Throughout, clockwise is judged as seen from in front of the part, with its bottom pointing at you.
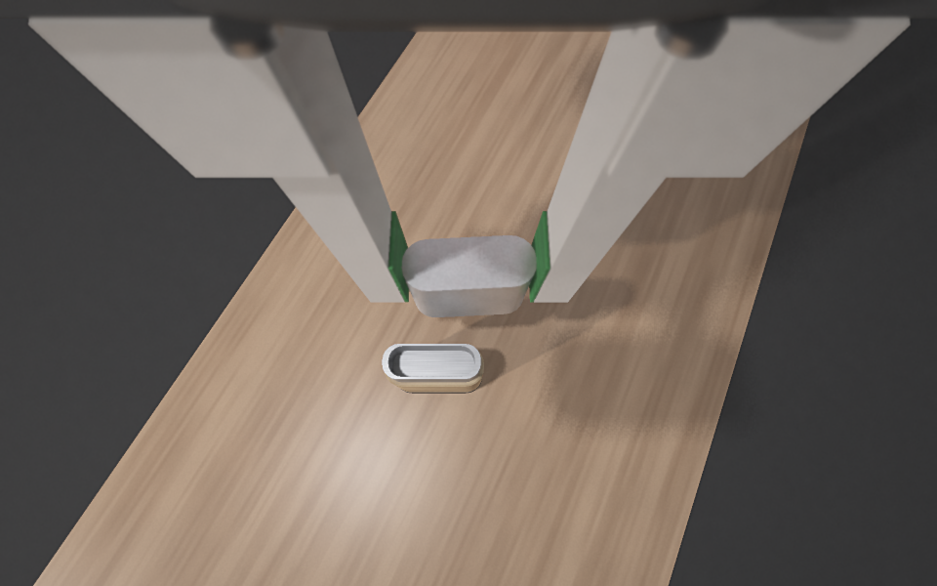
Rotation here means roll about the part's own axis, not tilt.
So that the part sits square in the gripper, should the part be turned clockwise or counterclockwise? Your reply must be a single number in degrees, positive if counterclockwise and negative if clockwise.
3
